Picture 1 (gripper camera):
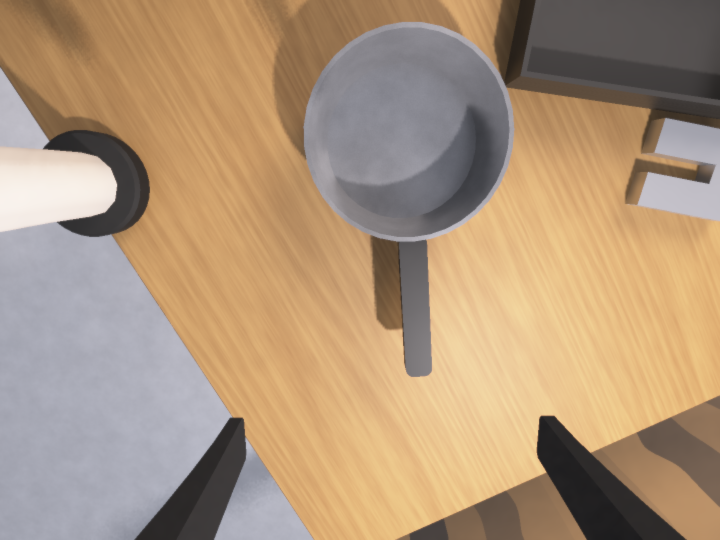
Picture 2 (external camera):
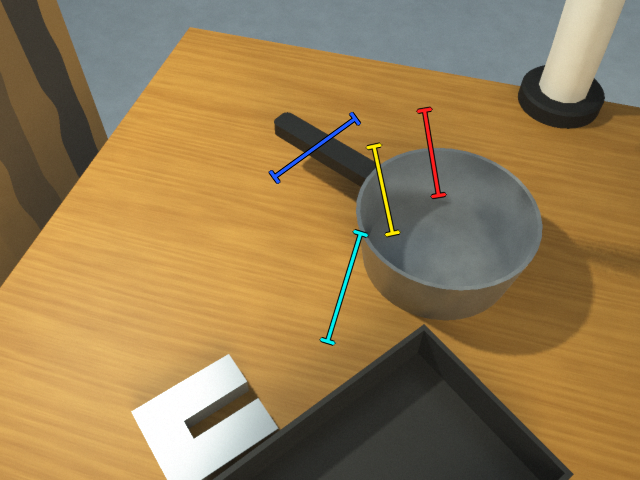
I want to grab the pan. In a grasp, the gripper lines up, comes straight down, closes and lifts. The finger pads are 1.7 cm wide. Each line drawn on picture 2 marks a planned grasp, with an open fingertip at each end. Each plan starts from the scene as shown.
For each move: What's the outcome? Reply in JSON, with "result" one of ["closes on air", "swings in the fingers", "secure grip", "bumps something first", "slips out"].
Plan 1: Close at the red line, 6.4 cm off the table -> {"result": "closes on air"}
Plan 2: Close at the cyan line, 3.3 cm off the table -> {"result": "bumps something first"}
